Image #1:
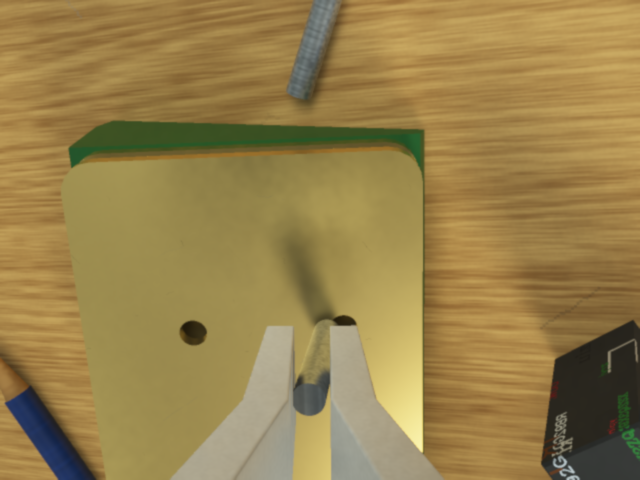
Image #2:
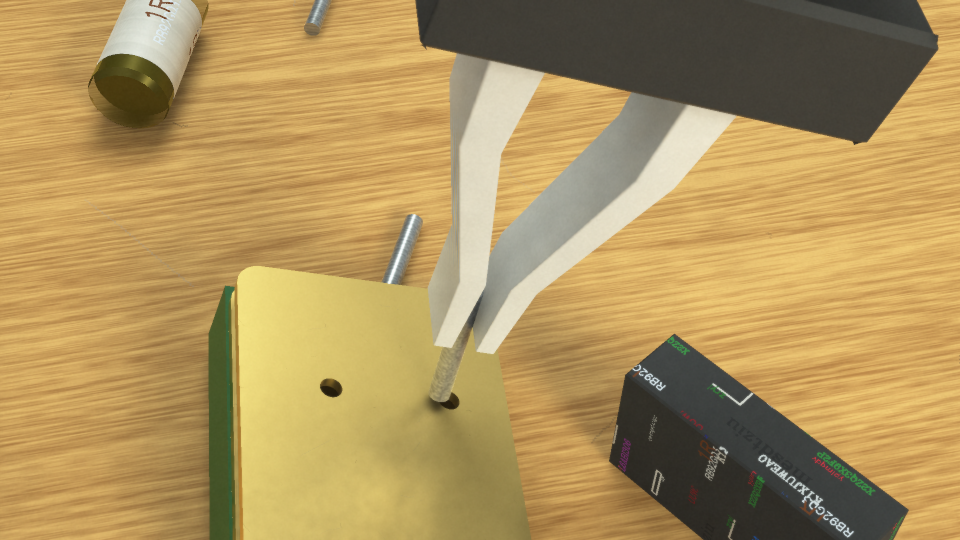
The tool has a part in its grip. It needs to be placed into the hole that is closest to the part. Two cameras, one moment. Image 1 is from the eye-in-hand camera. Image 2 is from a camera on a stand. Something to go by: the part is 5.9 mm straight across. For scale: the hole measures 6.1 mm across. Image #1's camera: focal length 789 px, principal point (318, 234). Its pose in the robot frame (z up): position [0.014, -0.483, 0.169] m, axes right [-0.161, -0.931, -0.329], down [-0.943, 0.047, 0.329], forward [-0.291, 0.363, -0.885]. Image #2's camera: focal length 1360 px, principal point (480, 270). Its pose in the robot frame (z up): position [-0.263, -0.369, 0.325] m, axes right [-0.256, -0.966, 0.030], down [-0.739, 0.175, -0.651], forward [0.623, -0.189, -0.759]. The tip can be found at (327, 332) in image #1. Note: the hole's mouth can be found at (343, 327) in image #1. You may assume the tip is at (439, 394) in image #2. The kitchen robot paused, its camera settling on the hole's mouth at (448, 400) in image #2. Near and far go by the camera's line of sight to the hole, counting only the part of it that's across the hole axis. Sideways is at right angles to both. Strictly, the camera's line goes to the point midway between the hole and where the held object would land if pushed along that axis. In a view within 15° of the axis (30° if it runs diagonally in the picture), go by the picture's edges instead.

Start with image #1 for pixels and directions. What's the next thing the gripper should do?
Swing the part's back end 5° to the right and 9° away from the viewer, pivoting on its tip. Shift the part 4 mm to the right. Then slide it straight in.
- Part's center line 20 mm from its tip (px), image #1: (318, 364)
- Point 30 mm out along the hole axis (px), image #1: (347, 400)
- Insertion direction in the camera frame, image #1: [0.01, -0.33, 0.94]
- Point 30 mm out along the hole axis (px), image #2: (487, 332)
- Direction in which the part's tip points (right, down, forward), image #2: [-0.24, 0.76, 0.60]
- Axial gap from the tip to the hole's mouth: 2 mm
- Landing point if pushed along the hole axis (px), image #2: (436, 398)
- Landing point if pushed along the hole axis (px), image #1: (327, 328)
